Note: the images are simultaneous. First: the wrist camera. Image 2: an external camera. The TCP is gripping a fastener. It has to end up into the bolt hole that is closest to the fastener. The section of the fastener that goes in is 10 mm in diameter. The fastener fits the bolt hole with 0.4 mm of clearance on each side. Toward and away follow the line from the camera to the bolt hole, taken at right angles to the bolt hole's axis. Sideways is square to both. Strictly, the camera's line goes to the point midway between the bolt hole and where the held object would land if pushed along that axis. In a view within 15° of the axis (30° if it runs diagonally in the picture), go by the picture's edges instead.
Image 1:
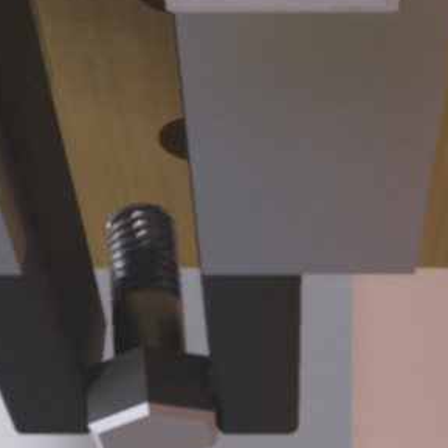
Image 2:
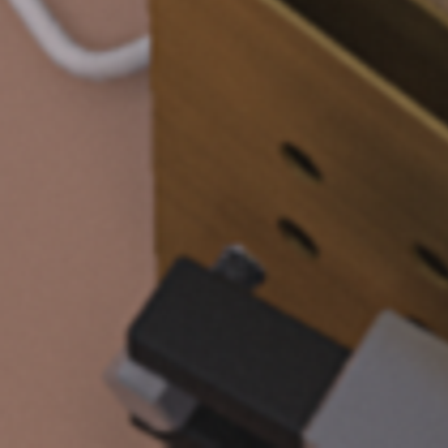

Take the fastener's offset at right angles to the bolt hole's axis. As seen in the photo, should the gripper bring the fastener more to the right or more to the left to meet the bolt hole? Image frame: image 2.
It should bring it more to the right.
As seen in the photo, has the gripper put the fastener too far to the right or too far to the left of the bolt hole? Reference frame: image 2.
It has put it too far to the left.
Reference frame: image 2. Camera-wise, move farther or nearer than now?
Farther
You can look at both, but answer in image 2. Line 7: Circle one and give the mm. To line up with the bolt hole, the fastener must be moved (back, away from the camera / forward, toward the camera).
Back, away from the camera, 6 mm
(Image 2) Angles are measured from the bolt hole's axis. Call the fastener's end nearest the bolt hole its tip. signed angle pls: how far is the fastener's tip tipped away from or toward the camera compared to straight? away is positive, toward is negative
-5°
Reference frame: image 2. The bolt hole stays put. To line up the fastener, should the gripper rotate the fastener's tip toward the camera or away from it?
Rotate the tip 5° away from the camera.
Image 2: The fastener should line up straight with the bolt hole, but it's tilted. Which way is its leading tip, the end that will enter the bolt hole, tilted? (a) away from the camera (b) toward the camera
b
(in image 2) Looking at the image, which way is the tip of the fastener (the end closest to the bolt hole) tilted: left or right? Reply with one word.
left
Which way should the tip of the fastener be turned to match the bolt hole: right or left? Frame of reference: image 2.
Right
